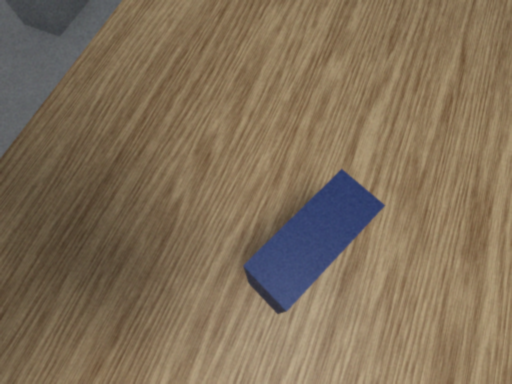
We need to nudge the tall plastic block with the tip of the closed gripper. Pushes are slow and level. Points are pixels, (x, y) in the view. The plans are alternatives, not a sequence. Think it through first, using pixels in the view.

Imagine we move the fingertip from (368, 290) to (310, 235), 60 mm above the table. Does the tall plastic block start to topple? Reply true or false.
Center of mass: (305, 251)
The push is 60 mm up, and the edge of the base is 12 mm past the center of mass.
Tipping takes table friction over about 0.2, and most tables have more.
Answer: true

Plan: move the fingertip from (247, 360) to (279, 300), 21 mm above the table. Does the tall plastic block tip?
Center of mass: (305, 251)
The push is 21 mm up, and the edge of the base is 33 mm past the center of mass.
Tipping takes table friction over about 1.6, and most tables have less.
Answer: No.
